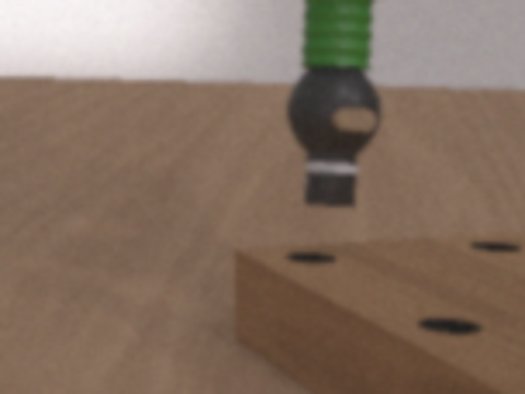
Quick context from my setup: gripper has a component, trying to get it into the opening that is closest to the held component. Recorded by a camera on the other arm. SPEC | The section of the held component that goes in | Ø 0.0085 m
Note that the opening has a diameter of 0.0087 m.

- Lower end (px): [329, 206]
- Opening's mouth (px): [310, 257]
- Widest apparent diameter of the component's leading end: 49 px
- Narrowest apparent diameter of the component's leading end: 1 px
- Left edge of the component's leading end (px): [305, 204]
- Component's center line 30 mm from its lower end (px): [337, 29]
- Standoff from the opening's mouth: 8.5 mm
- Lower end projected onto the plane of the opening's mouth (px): [328, 256]

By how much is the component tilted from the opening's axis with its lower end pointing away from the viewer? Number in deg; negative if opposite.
-11

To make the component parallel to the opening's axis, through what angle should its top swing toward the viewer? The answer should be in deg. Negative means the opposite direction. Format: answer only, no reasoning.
11

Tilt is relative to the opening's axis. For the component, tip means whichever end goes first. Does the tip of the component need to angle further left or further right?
Further right

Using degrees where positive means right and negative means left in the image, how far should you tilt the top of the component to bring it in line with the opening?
-2°

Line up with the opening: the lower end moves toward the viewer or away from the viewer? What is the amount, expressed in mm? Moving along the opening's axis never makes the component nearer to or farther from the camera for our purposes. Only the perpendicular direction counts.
Hard to tell from this view: somewhere between 5.0 mm toward and 6.0 mm away. A closer look or another angle would help.

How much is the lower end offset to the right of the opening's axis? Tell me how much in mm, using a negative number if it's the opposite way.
2.9

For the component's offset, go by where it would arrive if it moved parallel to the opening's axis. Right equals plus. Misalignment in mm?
2.9 mm
